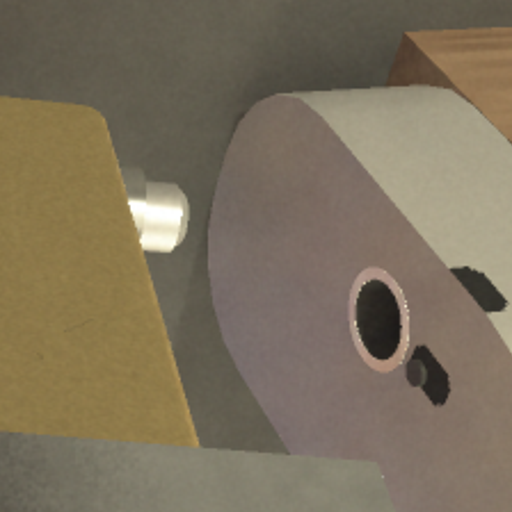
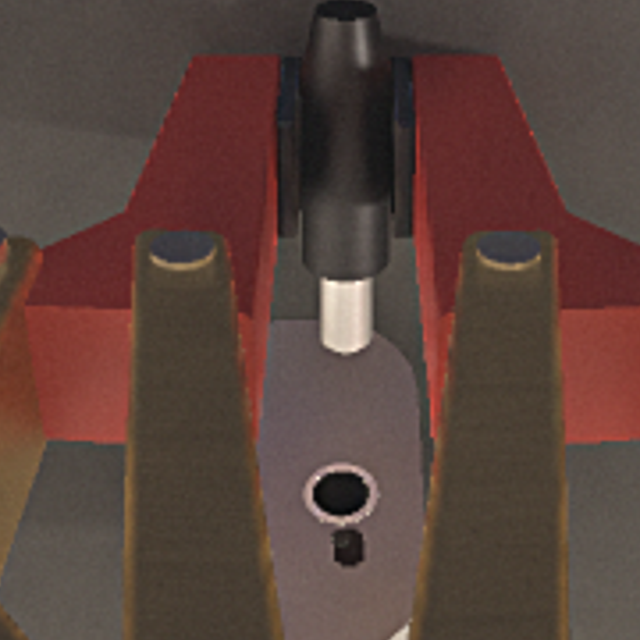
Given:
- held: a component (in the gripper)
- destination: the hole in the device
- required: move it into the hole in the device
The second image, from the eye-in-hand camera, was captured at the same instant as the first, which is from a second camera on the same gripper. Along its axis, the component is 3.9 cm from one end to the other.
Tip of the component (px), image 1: x=181, y=219
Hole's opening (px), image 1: x=378, y=319
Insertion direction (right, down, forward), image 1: [0.96, -0.08, 0.28]
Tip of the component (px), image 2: x=345, y=342
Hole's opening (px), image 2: x=341, y=493
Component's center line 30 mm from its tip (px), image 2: x=345, y=94
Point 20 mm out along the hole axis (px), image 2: x=333, y=382
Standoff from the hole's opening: 11.0 mm
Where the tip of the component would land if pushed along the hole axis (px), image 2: x=348, y=402
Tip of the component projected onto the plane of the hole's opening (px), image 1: x=304, y=209

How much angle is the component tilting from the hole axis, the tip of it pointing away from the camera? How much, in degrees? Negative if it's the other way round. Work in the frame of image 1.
-9

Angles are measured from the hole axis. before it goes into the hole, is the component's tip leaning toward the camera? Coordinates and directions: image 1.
yes

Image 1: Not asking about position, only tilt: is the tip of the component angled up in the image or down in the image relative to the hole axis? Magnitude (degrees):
Down, 10°

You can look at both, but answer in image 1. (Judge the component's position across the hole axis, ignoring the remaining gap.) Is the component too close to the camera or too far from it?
Too far

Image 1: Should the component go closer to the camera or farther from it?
Closer
